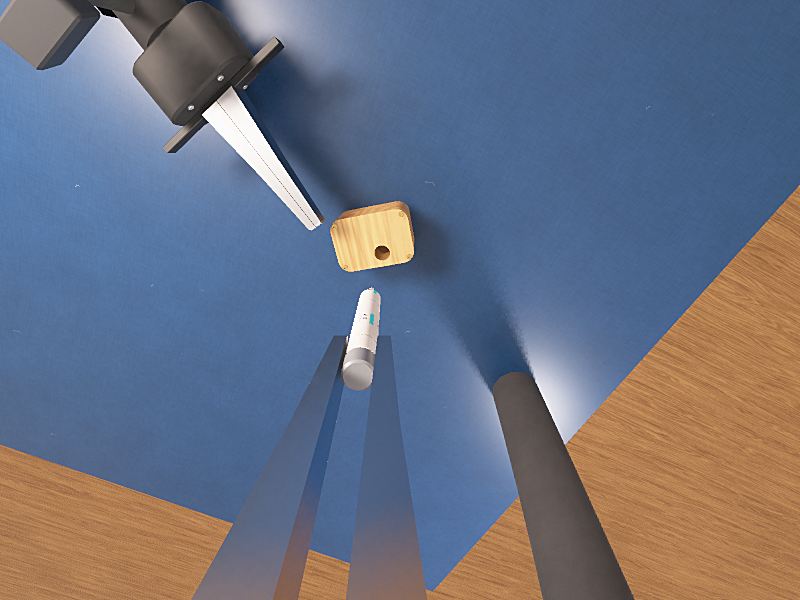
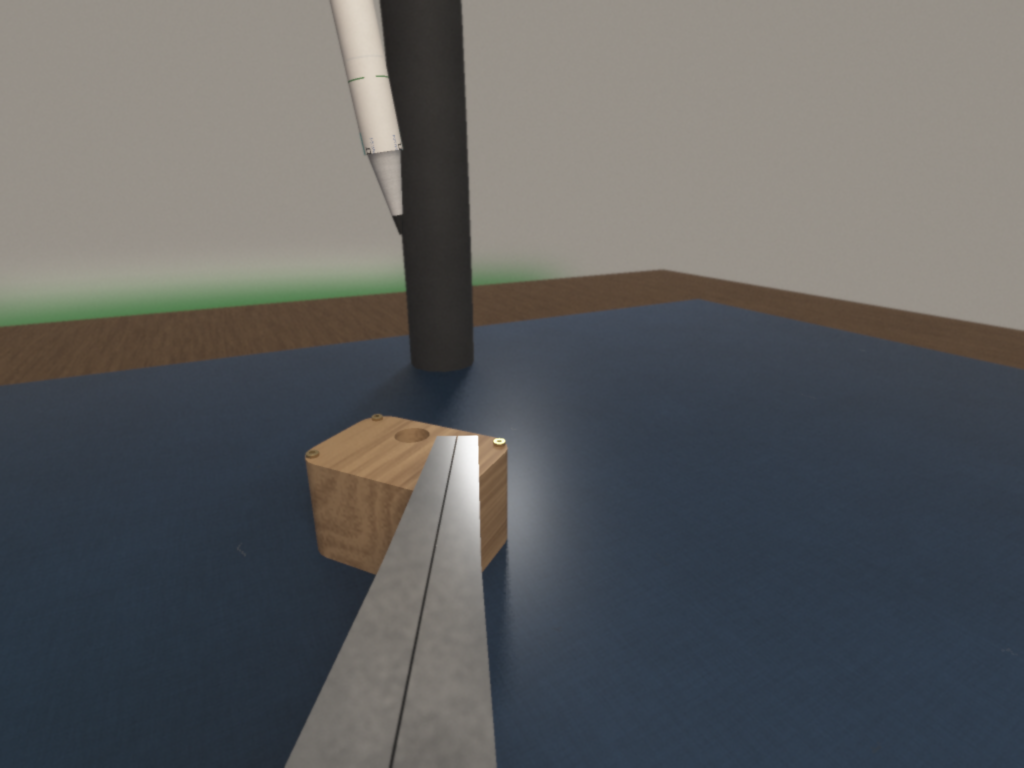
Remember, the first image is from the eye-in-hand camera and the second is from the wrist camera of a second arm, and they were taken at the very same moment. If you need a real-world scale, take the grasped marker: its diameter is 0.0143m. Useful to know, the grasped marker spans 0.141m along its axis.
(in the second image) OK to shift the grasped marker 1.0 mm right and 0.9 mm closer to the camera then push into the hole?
Not yet. That move goes the wrong way. Swing the grasped marker's rear end 8° right, pivoting on its leading end. Shift the grasped marker 1.0 mm left and 0.9 mm closer to the camera. Then guide it straight in.
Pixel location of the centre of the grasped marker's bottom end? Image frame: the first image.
x=371, y=287
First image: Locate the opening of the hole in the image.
x=382, y=253
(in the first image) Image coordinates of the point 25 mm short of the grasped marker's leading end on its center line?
x=370, y=296
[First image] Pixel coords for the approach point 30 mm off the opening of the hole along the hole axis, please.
x=379, y=262
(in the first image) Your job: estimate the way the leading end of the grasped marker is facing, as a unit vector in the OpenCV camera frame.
[-0.03, -0.29, 0.96]
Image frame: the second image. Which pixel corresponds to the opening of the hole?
x=412, y=435
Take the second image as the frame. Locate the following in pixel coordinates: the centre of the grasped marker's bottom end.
x=401, y=234
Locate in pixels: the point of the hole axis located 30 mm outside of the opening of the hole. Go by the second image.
x=407, y=371
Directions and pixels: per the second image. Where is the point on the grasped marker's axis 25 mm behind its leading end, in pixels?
x=386, y=166
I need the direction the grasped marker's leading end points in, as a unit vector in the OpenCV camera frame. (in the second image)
[0.14, 0.91, 0.39]
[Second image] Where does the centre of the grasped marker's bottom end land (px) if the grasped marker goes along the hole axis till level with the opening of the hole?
x=414, y=434
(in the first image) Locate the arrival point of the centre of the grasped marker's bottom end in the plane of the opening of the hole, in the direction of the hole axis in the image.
x=382, y=254
